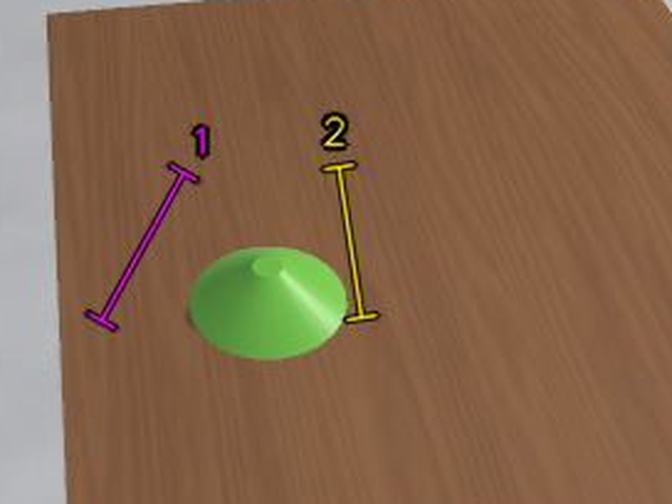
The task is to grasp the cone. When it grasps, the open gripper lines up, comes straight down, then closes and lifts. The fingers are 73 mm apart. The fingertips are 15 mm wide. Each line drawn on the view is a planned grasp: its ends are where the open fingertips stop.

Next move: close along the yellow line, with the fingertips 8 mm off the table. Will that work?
No
